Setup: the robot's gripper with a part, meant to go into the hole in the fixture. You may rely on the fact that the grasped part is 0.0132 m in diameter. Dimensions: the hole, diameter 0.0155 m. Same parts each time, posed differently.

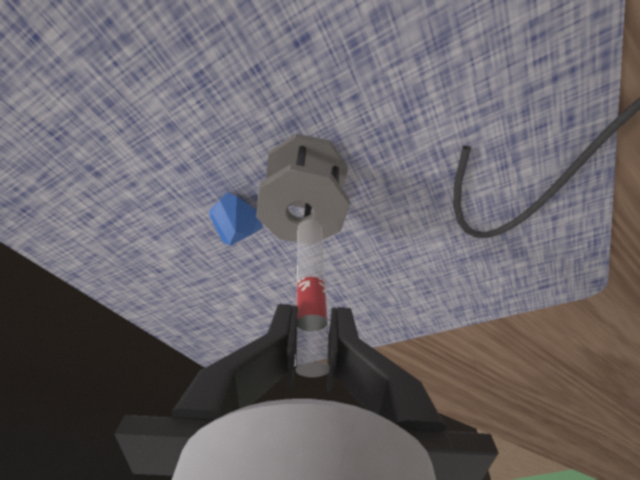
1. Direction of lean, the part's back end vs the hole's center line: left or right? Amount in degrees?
4 degrees right

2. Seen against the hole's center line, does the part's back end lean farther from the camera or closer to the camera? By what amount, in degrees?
1 degree farther
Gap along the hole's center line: 11.9 mm

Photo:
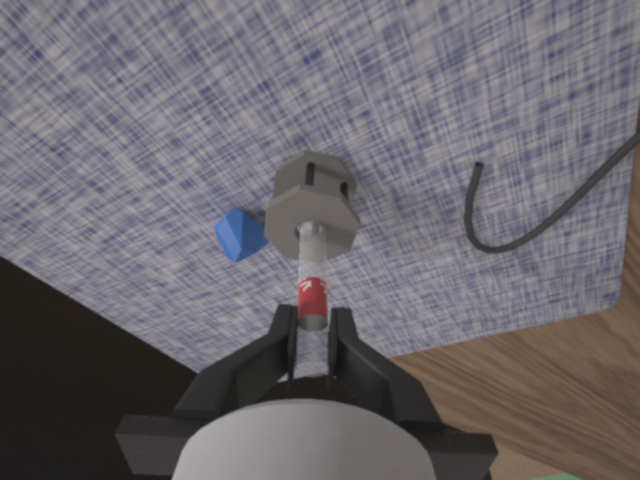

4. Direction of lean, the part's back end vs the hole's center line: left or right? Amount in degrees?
3 degrees right

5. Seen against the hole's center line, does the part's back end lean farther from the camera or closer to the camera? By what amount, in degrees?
0 degrees
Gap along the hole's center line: 0.4 mm

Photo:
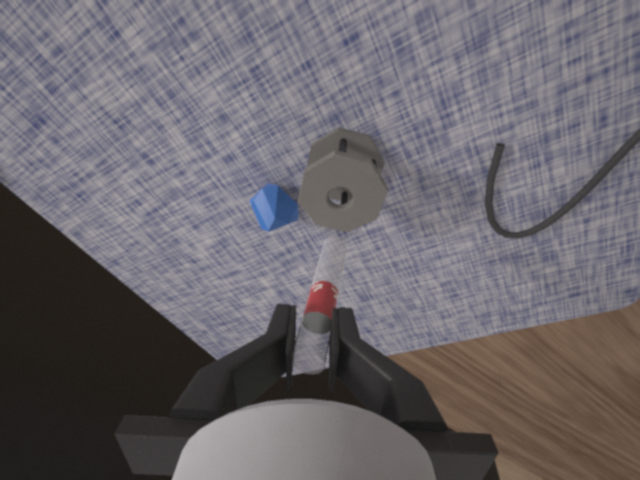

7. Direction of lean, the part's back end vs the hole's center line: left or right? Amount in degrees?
5 degrees left

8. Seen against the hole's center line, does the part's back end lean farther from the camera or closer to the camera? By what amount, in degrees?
5 degrees closer
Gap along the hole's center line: 27.6 mm

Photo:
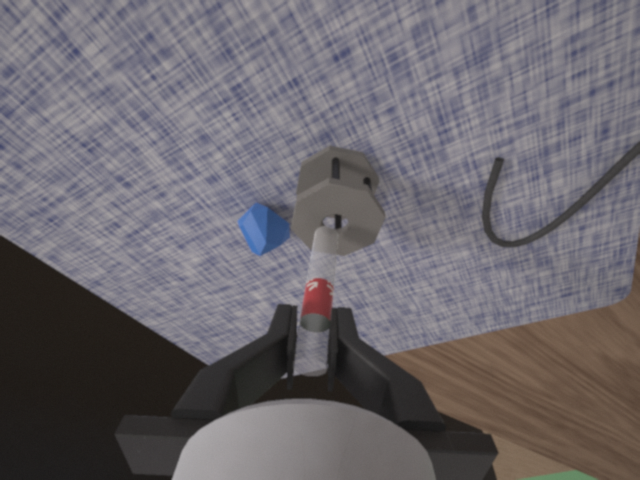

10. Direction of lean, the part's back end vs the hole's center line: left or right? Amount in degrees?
4 degrees left

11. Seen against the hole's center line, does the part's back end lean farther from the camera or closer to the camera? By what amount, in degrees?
3 degrees closer
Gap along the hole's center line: 7.8 mm

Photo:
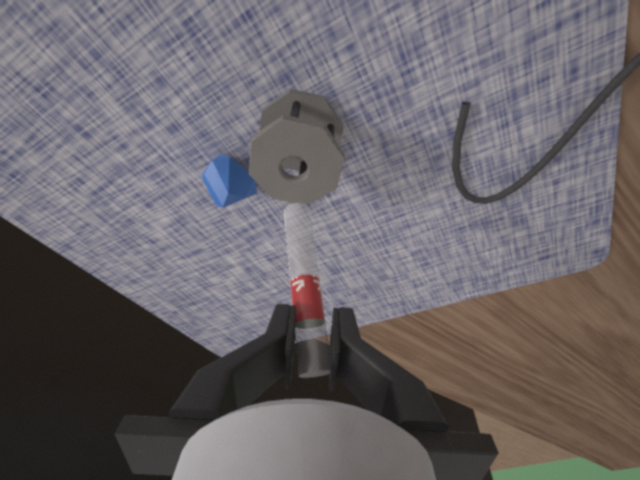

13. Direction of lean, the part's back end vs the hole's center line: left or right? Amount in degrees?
11 degrees right

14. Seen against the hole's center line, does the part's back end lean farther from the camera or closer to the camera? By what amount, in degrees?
13 degrees farther
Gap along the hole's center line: 27.7 mm

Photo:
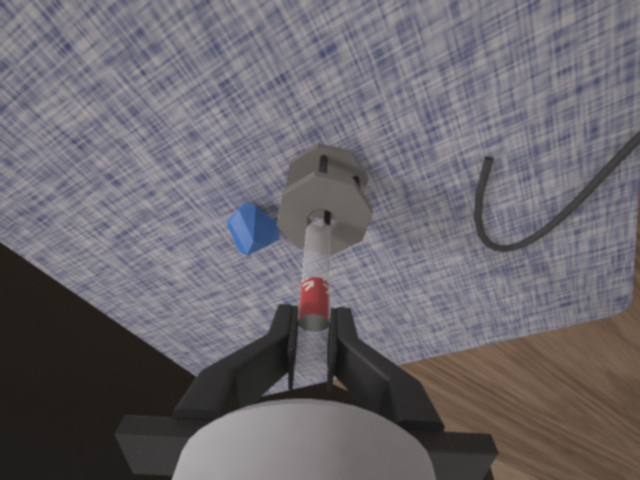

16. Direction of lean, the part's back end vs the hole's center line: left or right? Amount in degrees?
1 degree right

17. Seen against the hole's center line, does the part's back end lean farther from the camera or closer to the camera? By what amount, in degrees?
4 degrees farther
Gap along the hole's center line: 6.5 mm

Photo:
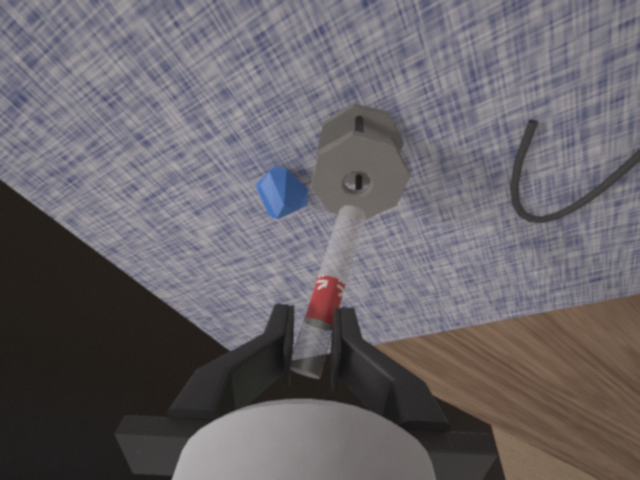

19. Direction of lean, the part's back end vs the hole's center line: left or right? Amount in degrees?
13 degrees left

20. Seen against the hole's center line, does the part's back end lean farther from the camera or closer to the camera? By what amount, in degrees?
15 degrees farther
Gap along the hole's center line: 23.2 mm

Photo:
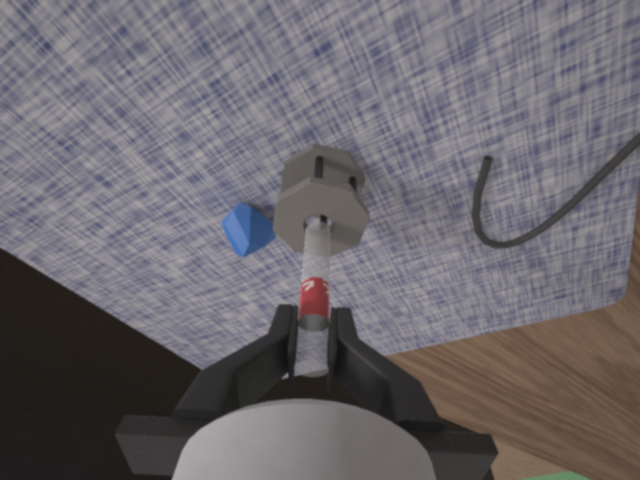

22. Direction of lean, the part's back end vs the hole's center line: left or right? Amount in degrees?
0 degrees

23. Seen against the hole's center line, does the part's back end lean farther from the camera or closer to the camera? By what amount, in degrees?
0 degrees
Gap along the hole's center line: 2.7 mm
